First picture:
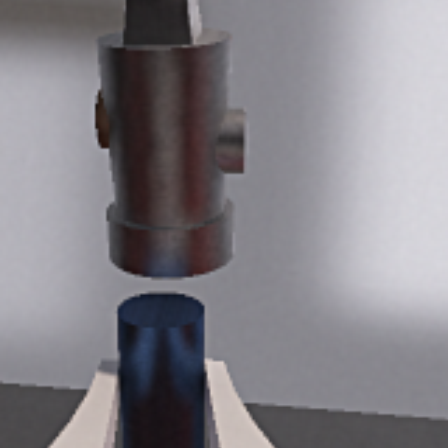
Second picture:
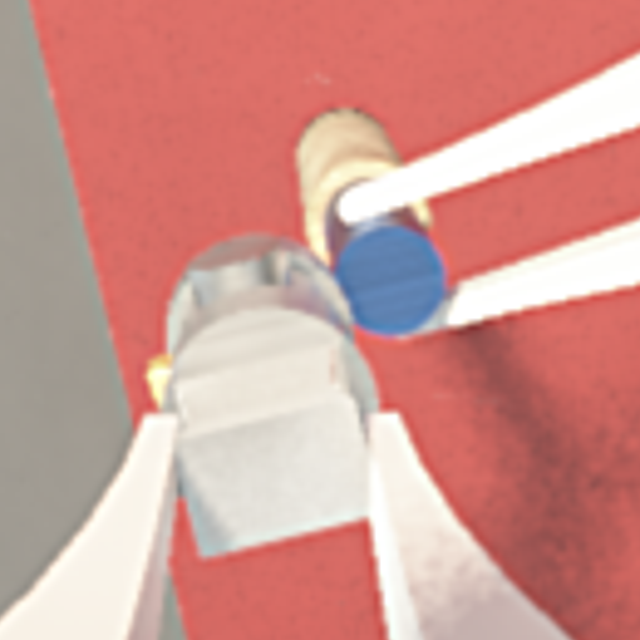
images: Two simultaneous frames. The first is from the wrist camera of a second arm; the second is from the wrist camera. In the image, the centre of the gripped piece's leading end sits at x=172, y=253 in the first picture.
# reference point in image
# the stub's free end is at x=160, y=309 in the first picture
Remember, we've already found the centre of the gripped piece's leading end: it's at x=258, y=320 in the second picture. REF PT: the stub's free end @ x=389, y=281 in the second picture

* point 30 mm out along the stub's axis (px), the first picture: x=157, y=152
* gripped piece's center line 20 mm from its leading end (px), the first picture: x=168, y=160
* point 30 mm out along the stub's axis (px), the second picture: x=407, y=332
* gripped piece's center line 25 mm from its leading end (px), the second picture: x=263, y=369
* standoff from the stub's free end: 0.36 cm
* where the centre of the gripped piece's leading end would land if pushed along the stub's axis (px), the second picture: x=258, y=315
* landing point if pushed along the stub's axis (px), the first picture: x=172, y=270
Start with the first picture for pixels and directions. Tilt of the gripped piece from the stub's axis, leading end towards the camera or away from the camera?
away
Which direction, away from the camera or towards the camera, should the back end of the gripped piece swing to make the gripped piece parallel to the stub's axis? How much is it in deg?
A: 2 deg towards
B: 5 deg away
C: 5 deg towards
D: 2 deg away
D
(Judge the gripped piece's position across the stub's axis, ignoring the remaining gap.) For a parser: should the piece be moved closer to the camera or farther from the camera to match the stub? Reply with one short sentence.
It should be moved closer to the camera.
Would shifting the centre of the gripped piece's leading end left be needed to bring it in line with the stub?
yes
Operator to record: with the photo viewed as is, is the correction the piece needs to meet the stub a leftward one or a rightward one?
Leftward
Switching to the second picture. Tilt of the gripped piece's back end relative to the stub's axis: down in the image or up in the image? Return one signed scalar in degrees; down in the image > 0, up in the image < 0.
1
